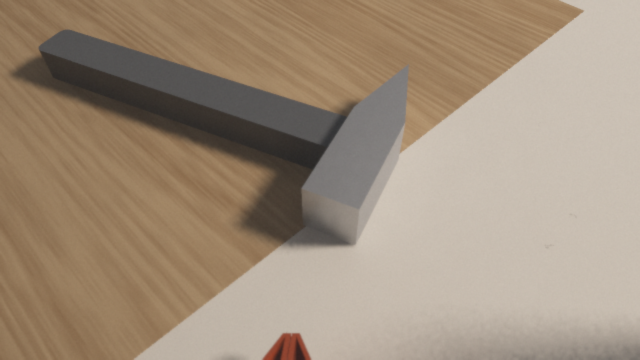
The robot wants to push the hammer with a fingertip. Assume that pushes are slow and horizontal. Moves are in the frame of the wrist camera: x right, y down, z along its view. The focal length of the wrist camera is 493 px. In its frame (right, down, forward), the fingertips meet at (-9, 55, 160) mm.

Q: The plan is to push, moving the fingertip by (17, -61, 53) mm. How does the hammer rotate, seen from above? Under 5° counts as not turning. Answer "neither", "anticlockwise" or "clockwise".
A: neither

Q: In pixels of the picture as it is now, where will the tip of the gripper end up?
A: (338, 164)

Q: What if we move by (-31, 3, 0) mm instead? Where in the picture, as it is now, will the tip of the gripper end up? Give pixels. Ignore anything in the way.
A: (196, 358)

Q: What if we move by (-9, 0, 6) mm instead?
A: (264, 341)

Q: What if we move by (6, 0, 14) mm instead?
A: (309, 334)
